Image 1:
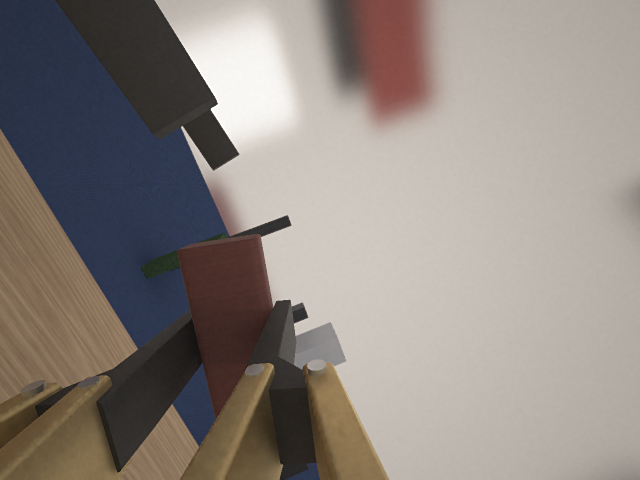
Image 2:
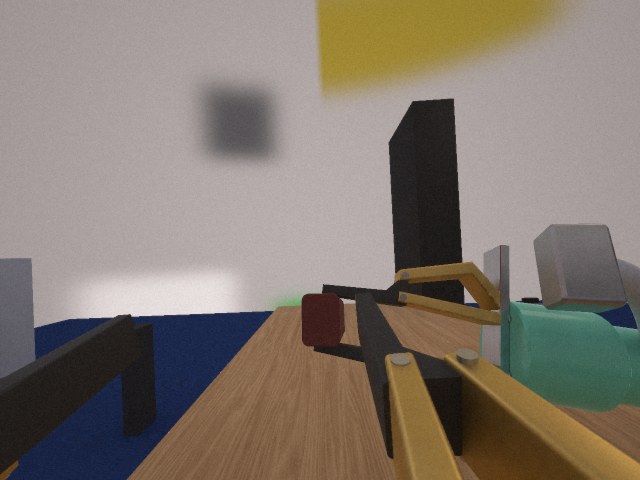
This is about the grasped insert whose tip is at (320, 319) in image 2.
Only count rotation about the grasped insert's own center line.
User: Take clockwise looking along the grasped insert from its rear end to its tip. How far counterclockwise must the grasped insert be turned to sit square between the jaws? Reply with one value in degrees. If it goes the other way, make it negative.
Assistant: 10
